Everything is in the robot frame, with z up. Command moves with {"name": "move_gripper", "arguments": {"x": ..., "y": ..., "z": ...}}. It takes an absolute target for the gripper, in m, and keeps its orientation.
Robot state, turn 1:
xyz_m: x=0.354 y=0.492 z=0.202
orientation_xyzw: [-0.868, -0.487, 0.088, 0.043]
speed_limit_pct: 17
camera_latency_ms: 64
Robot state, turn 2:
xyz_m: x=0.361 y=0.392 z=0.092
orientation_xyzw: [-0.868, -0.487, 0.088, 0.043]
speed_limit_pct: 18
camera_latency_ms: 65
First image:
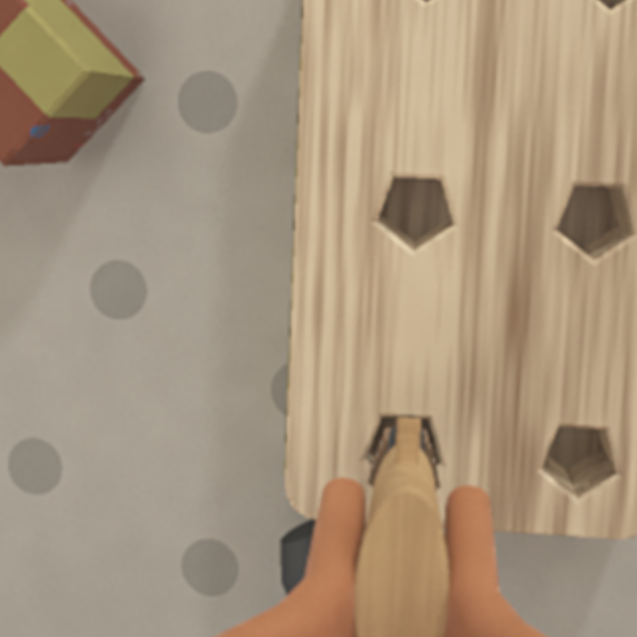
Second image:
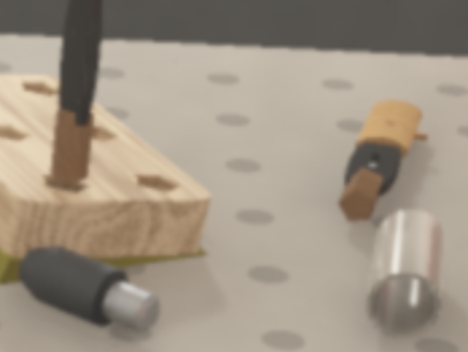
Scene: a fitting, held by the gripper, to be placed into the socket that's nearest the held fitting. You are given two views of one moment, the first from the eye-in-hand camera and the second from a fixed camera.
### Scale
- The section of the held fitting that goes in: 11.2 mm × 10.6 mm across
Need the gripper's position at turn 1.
x=0.354 y=0.492 z=0.202
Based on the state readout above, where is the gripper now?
x=0.361 y=0.392 z=0.092
